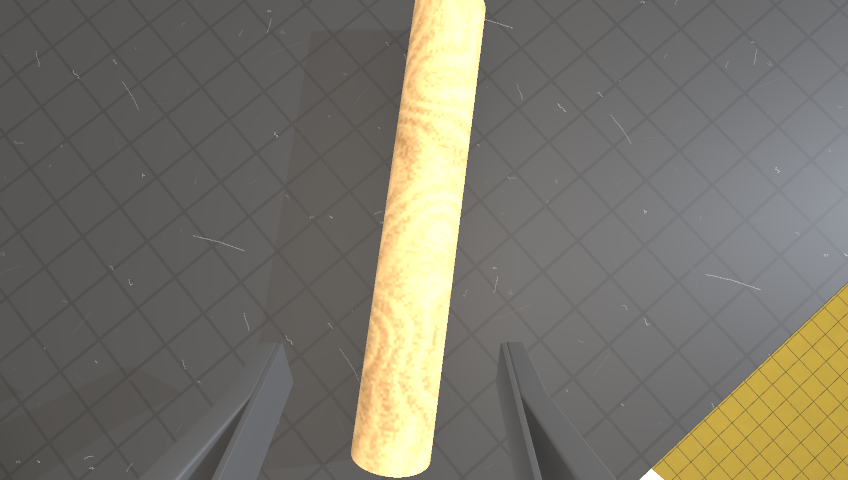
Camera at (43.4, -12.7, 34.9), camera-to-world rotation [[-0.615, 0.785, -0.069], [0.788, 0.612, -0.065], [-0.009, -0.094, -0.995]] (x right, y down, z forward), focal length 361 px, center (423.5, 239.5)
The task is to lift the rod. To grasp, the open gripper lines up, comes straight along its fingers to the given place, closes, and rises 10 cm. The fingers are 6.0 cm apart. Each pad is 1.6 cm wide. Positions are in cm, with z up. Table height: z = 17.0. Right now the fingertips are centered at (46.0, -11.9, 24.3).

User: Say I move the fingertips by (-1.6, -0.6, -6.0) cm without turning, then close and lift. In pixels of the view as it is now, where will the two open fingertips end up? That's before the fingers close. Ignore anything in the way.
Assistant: (351, 294) and (482, 293)

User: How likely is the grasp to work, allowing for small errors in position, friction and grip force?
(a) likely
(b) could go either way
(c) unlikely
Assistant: a
